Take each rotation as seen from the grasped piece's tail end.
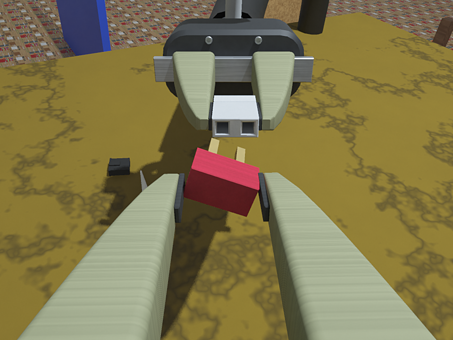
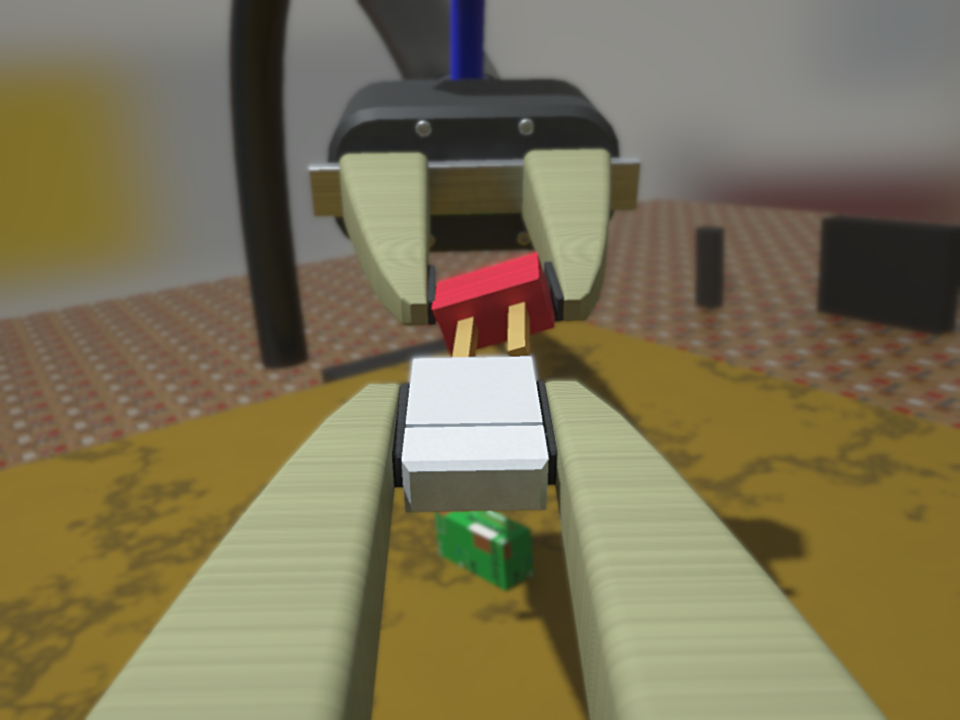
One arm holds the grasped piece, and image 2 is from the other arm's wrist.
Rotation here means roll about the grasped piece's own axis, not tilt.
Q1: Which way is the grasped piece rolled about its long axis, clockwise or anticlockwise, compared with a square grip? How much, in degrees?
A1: 18° clockwise
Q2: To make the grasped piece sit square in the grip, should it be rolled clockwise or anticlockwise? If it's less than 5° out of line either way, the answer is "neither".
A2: anticlockwise
